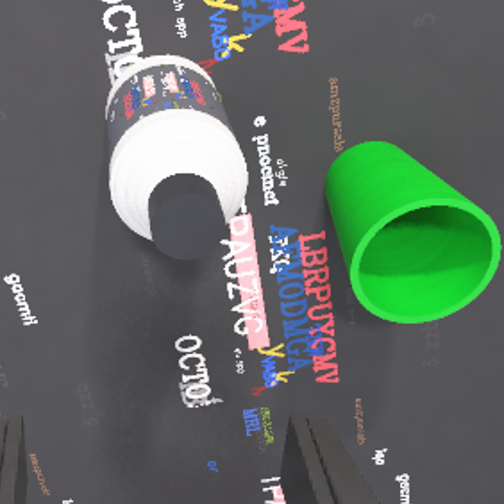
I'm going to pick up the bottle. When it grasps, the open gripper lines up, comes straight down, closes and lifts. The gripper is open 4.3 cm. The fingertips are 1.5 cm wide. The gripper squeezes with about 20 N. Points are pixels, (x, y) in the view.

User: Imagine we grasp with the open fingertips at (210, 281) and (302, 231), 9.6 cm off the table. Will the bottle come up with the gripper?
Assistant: No
